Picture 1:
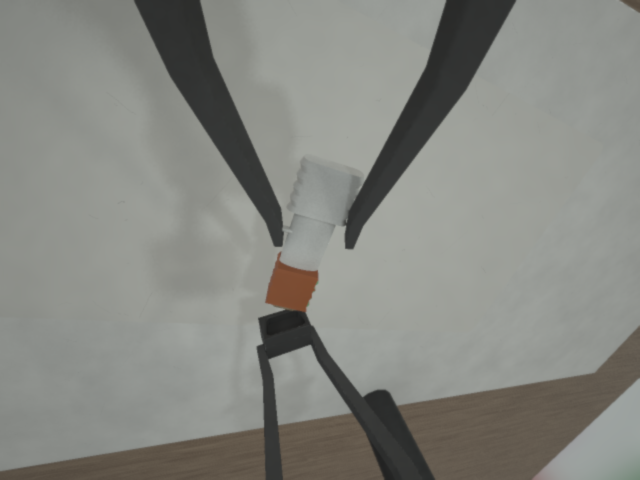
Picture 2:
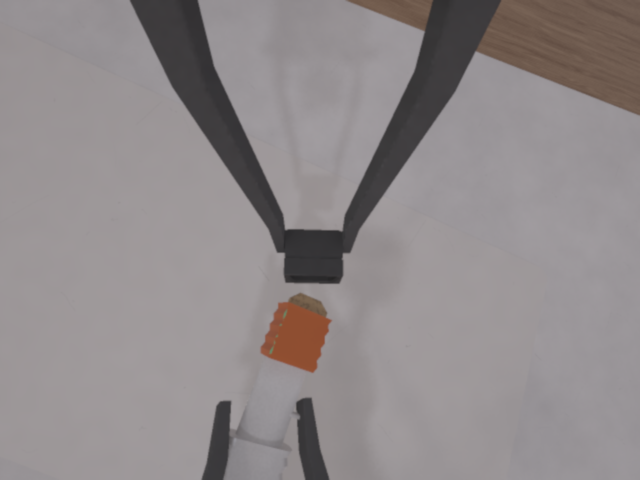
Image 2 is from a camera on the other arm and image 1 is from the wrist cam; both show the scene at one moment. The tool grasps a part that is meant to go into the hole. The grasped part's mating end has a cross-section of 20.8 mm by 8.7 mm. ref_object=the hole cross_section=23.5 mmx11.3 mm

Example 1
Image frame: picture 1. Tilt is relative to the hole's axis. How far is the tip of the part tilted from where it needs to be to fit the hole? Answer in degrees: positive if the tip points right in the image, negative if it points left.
-17°
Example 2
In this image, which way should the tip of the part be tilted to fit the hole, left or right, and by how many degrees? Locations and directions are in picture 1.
Right, 17 degrees
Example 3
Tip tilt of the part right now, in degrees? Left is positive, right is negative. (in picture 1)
+17°
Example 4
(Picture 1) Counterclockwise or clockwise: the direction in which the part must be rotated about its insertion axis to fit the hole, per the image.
counterclockwise
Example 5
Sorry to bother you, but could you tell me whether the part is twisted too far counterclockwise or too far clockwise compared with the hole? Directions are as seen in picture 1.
Clockwise
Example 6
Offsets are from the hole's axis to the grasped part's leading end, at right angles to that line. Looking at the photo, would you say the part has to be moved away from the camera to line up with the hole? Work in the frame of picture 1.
No
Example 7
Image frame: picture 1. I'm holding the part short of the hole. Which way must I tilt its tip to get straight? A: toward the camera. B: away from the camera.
B
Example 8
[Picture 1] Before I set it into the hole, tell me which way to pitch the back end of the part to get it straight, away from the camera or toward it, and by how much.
Toward the camera by 7°
